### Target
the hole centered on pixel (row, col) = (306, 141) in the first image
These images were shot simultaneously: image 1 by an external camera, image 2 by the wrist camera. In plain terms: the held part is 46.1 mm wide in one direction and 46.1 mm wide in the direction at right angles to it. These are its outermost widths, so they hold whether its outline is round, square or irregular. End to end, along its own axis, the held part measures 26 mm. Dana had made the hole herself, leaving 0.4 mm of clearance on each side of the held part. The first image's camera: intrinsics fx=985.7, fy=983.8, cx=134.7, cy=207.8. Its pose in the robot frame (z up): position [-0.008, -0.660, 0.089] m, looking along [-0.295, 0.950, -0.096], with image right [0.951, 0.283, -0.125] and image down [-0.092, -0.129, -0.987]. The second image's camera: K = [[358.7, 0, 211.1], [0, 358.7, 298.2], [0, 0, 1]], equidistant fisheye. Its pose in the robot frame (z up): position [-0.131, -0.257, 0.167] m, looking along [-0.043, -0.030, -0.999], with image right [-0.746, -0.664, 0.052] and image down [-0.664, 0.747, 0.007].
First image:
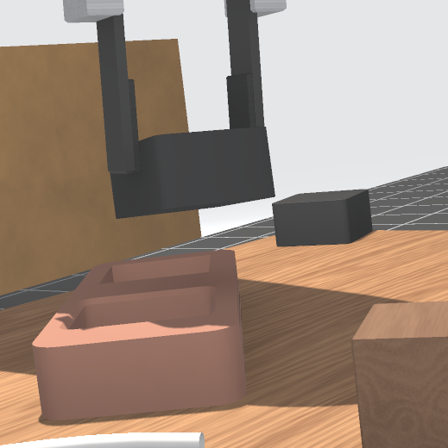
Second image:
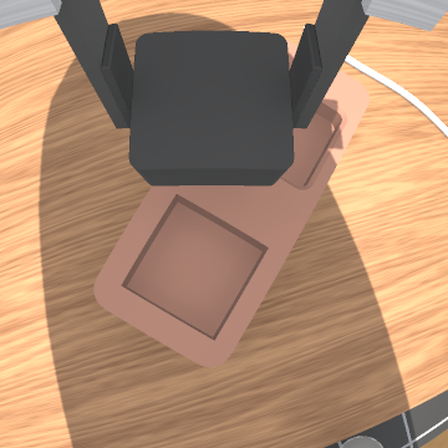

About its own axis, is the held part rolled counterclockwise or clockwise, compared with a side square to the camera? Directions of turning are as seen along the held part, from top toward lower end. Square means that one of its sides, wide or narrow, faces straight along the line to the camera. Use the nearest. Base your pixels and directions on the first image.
counterclockwise

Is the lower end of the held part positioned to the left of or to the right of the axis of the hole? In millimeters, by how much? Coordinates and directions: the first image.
right, 22.6 mm

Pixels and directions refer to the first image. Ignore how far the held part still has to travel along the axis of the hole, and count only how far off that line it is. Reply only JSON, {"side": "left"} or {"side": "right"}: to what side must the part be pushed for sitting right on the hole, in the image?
{"side": "left"}

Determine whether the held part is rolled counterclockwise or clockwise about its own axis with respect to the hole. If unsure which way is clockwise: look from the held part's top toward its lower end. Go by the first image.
counterclockwise

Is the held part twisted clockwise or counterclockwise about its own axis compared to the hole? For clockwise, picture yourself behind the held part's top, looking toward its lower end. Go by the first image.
counterclockwise

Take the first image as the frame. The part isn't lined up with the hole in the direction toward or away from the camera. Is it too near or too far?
Too far

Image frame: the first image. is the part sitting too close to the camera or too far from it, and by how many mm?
too far from the camera, 30.5 mm

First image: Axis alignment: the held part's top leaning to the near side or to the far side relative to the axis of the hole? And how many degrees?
far side, 7.5°

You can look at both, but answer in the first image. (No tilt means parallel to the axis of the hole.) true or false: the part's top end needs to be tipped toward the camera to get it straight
true
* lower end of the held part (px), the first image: (193, 208)
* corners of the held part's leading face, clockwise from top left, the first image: (112, 219), (165, 209), (279, 196), (217, 207)
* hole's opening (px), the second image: (283, 122)
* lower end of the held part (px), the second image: (211, 123)
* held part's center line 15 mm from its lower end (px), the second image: (211, 107)
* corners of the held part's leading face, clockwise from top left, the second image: (149, 70), (273, 70), (278, 186), (145, 186)
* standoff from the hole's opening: 28.4 mm
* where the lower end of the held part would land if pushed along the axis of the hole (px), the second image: (208, 153)
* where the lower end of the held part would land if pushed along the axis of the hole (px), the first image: (202, 283)
